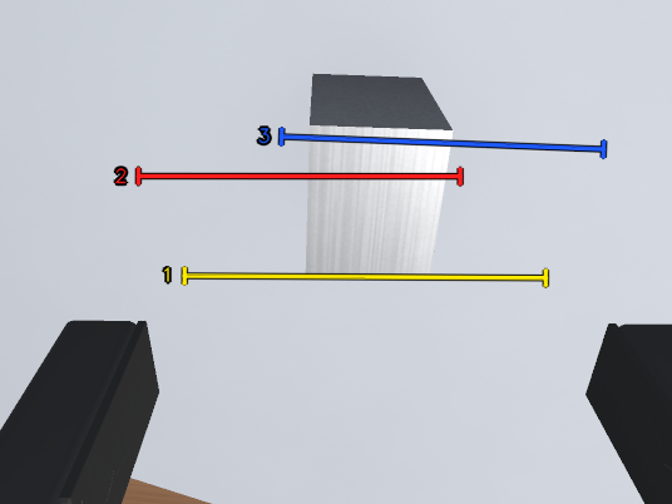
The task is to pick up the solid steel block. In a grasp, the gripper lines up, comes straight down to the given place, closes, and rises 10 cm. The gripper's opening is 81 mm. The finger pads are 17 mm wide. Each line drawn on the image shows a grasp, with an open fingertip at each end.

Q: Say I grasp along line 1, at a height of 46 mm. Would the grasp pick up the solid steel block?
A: No
